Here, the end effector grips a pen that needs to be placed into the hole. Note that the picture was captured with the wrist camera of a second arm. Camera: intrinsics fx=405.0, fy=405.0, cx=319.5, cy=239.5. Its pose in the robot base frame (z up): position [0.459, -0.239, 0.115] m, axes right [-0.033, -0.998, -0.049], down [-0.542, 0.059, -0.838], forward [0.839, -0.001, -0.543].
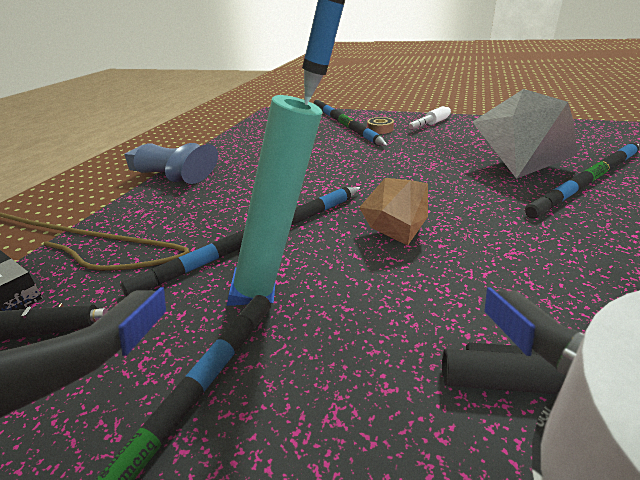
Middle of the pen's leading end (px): (305, 104)
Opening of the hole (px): (297, 104)
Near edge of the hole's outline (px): (296, 107)
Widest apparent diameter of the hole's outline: 28 px
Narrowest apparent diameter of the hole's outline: 7 px
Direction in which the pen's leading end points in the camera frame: [-0.26, 0.81, 0.53]
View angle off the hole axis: 76°
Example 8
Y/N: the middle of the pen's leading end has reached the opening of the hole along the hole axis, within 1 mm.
Yes
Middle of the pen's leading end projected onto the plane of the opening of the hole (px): (305, 104)
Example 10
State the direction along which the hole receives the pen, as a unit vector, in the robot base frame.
[0.00, 0.32, -0.95]
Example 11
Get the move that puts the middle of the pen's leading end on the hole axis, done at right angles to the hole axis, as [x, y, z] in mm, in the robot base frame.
[-2.0, 2.7, 0.9]
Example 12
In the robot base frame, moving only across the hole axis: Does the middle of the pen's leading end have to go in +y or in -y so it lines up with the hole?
+y
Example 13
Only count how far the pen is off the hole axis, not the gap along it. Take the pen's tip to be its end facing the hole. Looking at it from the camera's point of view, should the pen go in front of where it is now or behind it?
front
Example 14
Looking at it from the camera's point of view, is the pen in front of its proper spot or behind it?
behind
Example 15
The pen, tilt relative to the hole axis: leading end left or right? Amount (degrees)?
0°
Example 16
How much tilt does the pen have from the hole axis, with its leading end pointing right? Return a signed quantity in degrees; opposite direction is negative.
0
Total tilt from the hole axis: 1°
